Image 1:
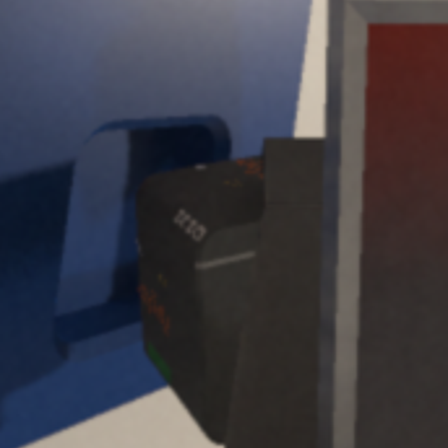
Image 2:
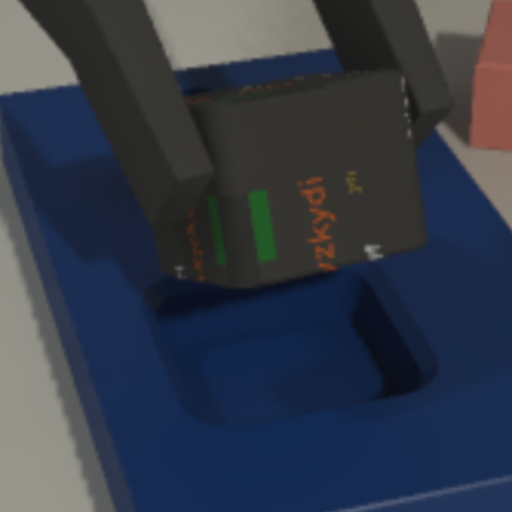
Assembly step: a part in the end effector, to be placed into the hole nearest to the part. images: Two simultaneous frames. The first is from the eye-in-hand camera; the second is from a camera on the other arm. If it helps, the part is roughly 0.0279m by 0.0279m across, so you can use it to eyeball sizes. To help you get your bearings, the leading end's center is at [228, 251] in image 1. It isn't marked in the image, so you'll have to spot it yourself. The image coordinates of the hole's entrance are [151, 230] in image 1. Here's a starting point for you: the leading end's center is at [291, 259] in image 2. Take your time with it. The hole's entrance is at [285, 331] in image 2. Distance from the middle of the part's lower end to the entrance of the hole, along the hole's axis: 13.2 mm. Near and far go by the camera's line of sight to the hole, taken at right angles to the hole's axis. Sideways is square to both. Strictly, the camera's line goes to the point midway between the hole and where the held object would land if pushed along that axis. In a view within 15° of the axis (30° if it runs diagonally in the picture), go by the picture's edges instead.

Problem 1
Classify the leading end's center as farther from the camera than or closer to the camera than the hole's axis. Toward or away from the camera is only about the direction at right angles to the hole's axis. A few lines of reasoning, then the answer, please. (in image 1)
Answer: Image 1: leading end at [228, 251], hole at [151, 230]
Image 2: leading end at [291, 259], hole at [285, 331]
Let g be the gap along the axis, d the offset away from image 1's camera, and s the offset downward in image 1
s ≈ -1.0 mm
In image 1 it looks 11.7 mm out along the axis: 0.77 g + 0.63 d = 11.7
In image 2 it looks 9.3 mm out along the axis: 0.81 g - 0.59 d + 0.04 s = 9.3
Solving: g = 13.3 mm, d = 2.4 mm
=> farther
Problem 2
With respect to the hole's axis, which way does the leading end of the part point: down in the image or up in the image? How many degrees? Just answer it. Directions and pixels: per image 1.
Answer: 10° up
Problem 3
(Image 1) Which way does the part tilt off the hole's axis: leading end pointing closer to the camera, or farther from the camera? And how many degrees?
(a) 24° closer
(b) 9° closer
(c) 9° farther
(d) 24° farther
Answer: d
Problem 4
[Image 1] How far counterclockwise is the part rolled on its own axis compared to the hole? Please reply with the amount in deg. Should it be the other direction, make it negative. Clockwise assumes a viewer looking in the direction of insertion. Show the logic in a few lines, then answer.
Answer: Across its leading end, its midline runs from [141, 272] to [308, 233]
Matched to the hole, that would run from [142, 252] to [307, 250]
So it's rolled about 12° counterclockwise
=> 12
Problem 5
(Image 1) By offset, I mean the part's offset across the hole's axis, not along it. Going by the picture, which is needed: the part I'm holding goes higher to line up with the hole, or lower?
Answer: lower
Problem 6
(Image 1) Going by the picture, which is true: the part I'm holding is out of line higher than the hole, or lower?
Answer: higher
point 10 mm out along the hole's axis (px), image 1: [201, 248]
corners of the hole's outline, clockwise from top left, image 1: [89, 135], [227, 125], [203, 308], [59, 356]
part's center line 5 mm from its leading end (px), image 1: [243, 264]
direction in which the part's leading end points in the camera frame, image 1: [-0.44, -0.09, 0.89]
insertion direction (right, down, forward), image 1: [-0.79, -0.11, 0.60]
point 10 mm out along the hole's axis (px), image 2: [285, 270]
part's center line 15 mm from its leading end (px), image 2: [274, 145]
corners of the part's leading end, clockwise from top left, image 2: [158, 273], [333, 233], [433, 245], [242, 290]
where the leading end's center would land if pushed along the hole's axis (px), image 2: [291, 342]
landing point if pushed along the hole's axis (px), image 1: [162, 227]
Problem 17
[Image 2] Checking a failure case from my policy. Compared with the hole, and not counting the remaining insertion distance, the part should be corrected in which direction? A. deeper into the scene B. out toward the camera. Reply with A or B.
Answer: A
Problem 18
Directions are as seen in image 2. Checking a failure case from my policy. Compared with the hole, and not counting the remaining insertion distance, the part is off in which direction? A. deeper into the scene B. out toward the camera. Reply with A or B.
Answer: B
